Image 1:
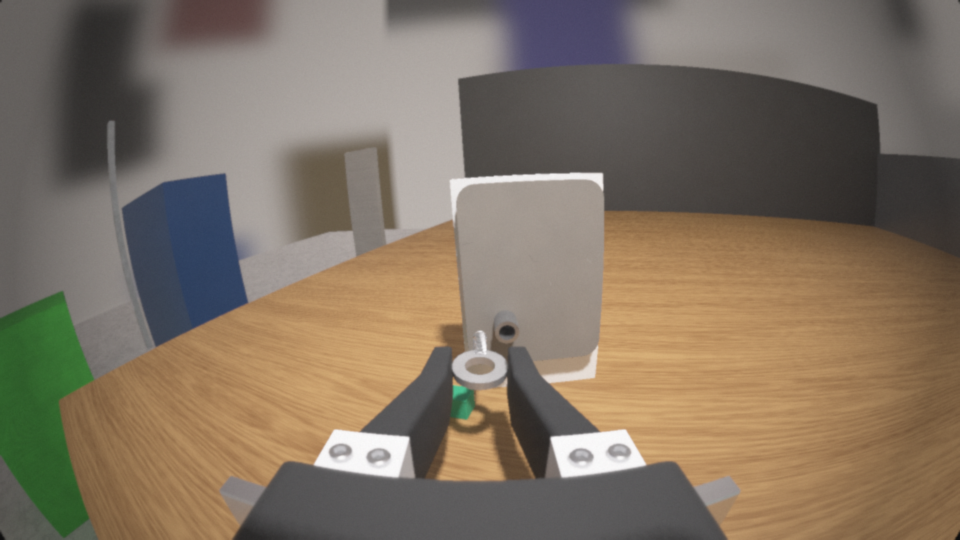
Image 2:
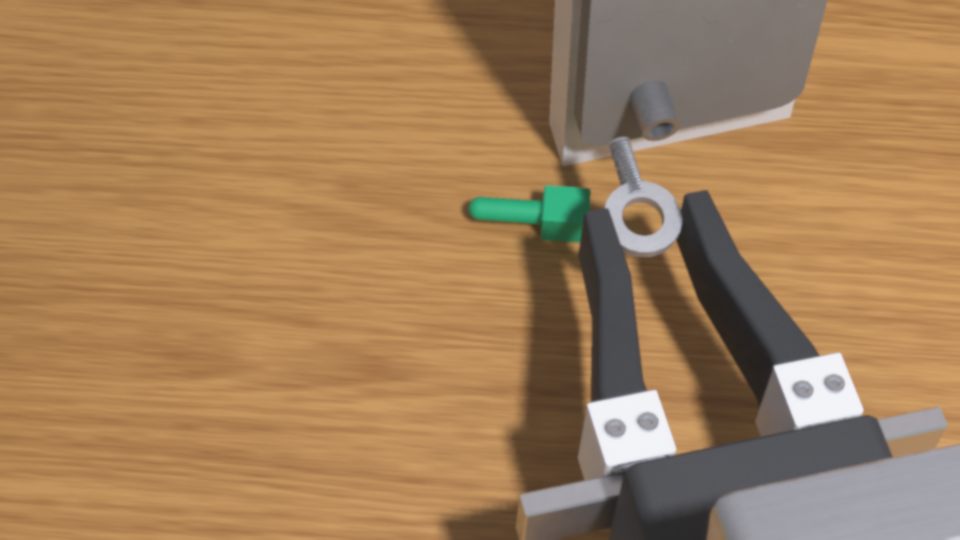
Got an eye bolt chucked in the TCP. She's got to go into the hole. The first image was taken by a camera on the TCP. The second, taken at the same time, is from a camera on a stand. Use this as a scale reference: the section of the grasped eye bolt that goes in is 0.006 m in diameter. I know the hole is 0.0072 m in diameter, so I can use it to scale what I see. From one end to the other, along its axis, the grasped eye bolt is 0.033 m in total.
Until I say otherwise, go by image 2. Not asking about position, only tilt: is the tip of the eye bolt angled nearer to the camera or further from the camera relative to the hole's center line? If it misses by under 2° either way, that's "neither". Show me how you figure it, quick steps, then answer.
Tip at [619, 142]
30 mm back along its center line: [649, 242]
If it were straight, that would be at [650, 238]
The difference has a component of 4.4 px further from the camera
At about 1.71 px/mm, that's 4.4 / 1.71 = 2.6 mm
Its back end leans asin(2.6 / 30) = 5° that way, so its tip points nearer to the camera
So: Nearer
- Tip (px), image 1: [479, 336]
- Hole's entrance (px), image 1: [507, 332]
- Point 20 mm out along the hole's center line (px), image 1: [511, 356]
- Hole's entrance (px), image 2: [661, 130]
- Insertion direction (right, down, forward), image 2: [-0.24, -0.86, 0.45]
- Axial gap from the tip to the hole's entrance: 0.4 mm
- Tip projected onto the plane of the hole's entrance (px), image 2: [618, 140]
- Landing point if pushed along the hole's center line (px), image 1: [479, 336]
